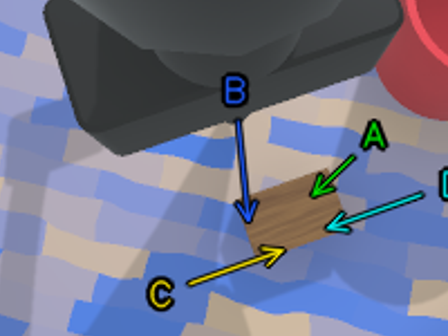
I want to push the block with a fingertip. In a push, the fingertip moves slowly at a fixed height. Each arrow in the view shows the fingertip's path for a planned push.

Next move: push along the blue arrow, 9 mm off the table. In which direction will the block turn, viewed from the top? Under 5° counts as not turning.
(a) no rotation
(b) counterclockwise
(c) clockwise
b

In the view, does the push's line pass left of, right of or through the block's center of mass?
Left of it

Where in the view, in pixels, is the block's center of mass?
(291, 215)

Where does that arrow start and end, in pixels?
From (238, 121) to (248, 220)
